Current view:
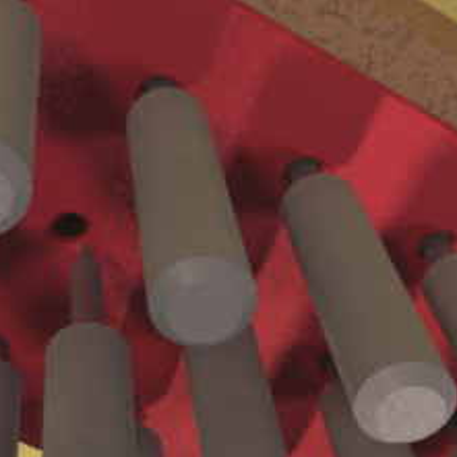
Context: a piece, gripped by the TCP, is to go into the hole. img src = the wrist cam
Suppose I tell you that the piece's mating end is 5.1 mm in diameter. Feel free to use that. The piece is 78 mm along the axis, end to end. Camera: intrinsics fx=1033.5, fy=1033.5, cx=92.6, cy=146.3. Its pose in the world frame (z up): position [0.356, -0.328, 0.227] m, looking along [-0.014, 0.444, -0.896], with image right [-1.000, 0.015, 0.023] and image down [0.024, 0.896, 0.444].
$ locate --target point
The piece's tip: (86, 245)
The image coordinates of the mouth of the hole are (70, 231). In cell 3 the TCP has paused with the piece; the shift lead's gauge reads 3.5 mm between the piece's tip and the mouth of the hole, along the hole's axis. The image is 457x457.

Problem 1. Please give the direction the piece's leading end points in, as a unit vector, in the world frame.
[-0.01, -0.05, -1.00]
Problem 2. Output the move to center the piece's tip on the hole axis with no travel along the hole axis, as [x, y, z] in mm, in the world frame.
[2.7, -0.6, 0.0]
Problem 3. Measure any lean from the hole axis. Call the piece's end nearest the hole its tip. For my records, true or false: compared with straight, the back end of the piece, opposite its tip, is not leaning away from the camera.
False
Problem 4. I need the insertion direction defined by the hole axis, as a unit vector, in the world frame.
[0.00, 0.00, -1.00]
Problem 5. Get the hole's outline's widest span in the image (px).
35 px
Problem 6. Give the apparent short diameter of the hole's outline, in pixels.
30 px
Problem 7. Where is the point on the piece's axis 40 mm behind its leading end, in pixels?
(88, 409)
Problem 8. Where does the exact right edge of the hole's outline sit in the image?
(88, 231)
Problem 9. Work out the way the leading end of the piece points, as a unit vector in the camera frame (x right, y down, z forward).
[-0.01, -0.48, 0.87]
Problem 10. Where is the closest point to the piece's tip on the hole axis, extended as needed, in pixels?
(70, 242)
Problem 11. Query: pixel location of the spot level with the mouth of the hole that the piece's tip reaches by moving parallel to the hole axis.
(86, 234)
